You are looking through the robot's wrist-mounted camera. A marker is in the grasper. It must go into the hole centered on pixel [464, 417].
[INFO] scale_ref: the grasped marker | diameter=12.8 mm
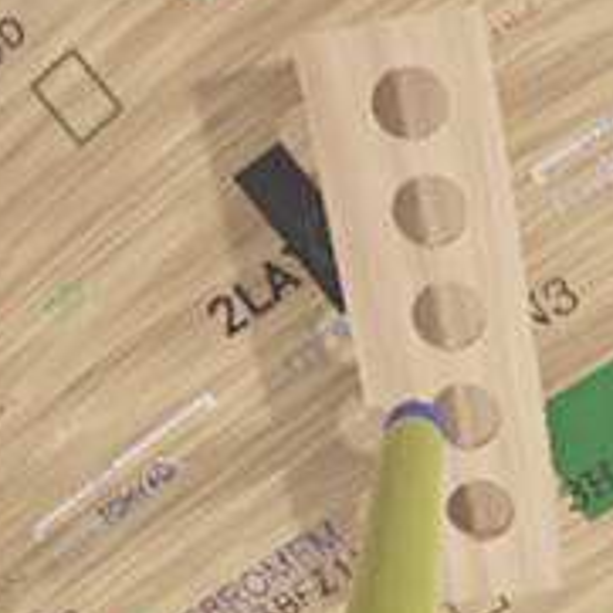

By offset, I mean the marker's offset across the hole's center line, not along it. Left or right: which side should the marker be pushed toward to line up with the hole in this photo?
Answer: right
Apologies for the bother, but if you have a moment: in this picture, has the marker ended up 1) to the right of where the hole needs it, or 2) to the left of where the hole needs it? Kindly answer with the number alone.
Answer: 2
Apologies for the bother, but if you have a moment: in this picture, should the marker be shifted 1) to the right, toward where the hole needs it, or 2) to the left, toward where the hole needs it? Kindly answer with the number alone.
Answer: 1
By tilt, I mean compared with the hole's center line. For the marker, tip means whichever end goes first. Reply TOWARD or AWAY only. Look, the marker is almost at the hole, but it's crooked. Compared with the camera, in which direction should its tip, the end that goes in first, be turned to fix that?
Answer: TOWARD
